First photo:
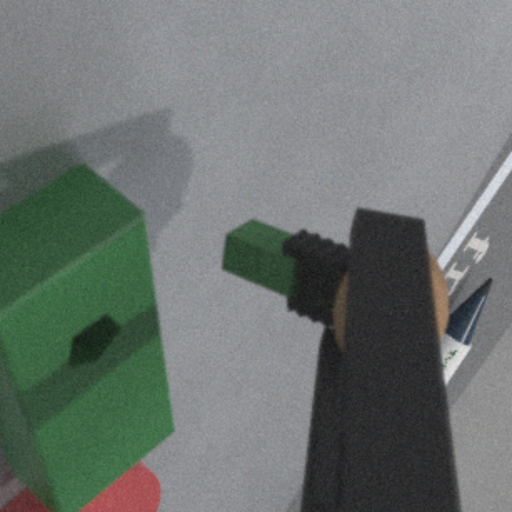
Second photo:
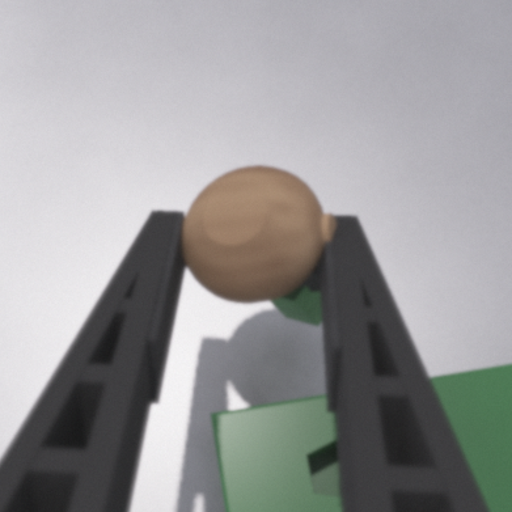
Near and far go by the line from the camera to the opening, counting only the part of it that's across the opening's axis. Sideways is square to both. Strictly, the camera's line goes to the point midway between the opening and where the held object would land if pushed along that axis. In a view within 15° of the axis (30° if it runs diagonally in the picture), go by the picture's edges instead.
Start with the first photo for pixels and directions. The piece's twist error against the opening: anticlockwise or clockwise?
The twist error is clockwise.

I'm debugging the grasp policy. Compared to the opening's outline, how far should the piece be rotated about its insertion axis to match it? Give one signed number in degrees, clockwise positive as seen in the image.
-12°

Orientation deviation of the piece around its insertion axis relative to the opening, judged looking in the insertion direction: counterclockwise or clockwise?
clockwise

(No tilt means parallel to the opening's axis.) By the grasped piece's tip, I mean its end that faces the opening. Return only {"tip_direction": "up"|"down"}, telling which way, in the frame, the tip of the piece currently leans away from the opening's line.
{"tip_direction": "down"}

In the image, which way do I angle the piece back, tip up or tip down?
Tip up

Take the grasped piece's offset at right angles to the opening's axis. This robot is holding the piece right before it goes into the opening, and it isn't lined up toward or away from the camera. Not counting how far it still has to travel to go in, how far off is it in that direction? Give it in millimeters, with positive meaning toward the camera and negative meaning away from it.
-13.3 mm

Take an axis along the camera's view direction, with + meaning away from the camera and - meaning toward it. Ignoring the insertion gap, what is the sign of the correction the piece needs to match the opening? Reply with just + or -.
-

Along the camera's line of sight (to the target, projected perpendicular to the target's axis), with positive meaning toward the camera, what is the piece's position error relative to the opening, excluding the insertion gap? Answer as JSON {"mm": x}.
{"mm": -13.3}

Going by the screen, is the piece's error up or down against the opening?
The error is up on the screen.

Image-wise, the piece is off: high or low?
High

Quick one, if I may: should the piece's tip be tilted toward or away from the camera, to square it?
Toward

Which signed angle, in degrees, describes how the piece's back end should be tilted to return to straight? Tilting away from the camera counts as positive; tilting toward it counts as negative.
+14°

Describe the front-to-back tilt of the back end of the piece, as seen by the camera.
Leaning toward the camera
